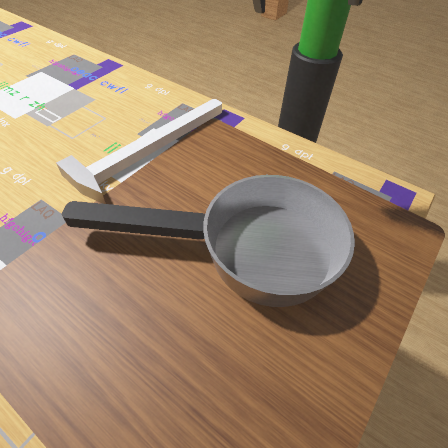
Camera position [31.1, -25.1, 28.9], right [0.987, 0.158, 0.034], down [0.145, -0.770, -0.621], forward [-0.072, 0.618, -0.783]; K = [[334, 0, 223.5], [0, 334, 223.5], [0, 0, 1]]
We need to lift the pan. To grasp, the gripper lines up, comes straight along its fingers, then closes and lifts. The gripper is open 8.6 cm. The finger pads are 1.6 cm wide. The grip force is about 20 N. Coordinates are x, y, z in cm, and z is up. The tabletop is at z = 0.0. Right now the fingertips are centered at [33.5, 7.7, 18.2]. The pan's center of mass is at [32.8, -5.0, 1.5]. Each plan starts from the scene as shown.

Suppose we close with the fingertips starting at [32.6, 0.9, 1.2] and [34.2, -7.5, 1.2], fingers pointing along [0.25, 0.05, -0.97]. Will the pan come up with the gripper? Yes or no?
No

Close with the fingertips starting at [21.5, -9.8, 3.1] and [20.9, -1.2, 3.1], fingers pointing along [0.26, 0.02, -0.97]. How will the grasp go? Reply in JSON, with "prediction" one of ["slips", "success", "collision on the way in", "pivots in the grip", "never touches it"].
{"prediction": "pivots in the grip"}
